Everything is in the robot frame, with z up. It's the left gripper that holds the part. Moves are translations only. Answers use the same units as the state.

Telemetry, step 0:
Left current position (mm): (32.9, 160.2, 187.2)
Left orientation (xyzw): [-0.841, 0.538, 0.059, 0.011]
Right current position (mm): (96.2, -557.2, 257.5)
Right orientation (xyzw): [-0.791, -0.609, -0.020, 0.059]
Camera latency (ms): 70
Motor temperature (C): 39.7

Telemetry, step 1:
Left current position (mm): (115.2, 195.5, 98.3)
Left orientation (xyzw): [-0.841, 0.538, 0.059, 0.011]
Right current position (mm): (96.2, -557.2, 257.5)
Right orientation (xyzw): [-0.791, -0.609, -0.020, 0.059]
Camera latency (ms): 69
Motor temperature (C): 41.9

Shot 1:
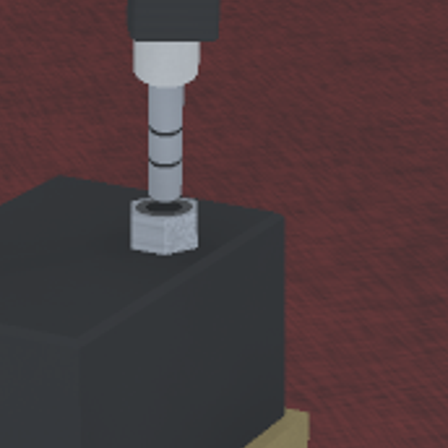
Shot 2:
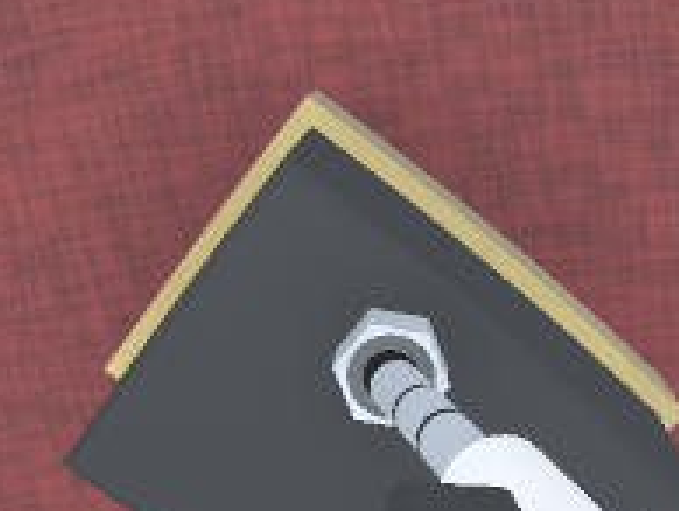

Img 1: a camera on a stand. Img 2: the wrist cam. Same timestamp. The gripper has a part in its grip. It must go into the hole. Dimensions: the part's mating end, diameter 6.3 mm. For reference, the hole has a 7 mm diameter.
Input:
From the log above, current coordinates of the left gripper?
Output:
(115.2, 195.5, 98.3)
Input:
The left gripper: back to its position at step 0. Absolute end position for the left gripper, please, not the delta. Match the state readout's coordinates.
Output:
(32.9, 160.2, 187.2)
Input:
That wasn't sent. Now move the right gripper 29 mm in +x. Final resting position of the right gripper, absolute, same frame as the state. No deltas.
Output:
(125.2, -557.2, 257.5)
